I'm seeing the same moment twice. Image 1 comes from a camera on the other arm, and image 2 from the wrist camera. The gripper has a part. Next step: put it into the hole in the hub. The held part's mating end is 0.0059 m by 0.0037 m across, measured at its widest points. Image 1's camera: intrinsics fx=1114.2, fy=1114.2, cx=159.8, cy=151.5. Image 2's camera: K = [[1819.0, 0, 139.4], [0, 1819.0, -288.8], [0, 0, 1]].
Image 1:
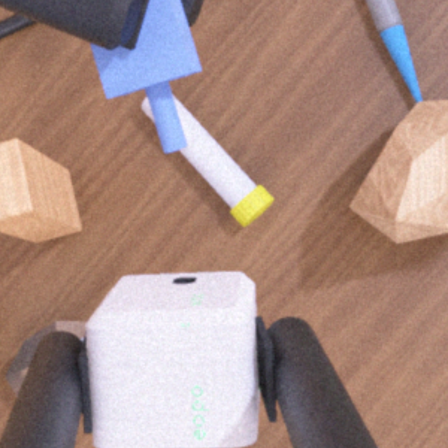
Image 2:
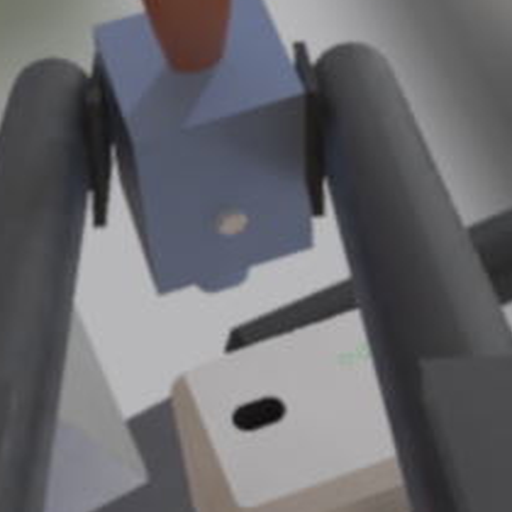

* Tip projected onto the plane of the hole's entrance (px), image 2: (247, 419)
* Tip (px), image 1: (176, 149)
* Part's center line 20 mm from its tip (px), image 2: (208, 159)
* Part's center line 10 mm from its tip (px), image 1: (158, 90)
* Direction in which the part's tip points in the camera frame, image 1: [0.29, 0.95, 0.04]
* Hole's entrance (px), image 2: (258, 413)
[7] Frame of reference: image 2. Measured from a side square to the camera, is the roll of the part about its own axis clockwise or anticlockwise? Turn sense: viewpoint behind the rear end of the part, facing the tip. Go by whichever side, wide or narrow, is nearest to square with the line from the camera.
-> Anticlockwise
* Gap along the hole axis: 21.1 mm
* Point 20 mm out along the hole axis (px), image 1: (177, 156)
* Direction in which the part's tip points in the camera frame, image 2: [0.09, 0.75, 0.65]
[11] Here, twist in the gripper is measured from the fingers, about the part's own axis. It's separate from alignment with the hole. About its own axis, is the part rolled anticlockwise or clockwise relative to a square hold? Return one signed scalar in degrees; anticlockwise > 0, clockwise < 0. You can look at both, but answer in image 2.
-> 15
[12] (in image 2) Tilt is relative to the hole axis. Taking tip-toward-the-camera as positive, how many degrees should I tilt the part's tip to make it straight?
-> 14 degrees
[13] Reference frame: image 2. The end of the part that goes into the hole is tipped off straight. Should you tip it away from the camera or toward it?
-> toward
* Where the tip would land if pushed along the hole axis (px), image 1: (184, 278)
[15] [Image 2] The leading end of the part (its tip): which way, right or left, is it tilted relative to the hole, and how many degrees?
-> Left, 2°
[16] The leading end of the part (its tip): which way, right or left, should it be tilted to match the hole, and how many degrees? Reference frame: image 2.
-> Right, 2°
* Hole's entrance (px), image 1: (184, 280)
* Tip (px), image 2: (221, 275)
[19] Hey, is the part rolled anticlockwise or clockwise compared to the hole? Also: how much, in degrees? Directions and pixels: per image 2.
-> 2° clockwise
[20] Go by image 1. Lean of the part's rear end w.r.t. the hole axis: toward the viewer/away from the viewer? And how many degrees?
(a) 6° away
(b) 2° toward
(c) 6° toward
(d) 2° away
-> d
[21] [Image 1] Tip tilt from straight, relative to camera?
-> 2° toward the camera.
